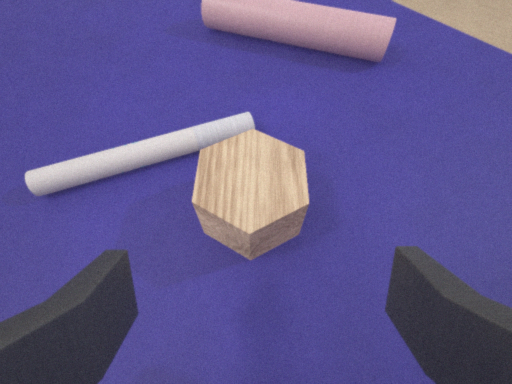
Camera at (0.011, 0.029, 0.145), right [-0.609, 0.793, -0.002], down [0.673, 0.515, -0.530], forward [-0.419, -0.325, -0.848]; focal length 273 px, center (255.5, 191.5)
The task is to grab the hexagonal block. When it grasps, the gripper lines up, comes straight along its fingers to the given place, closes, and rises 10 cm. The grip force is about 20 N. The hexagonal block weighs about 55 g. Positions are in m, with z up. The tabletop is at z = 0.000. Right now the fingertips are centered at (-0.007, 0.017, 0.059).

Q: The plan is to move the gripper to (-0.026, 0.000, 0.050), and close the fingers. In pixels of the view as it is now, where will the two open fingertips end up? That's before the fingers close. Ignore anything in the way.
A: (153, 221) and (357, 218)

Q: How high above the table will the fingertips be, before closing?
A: 0.050 m

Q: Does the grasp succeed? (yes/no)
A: no
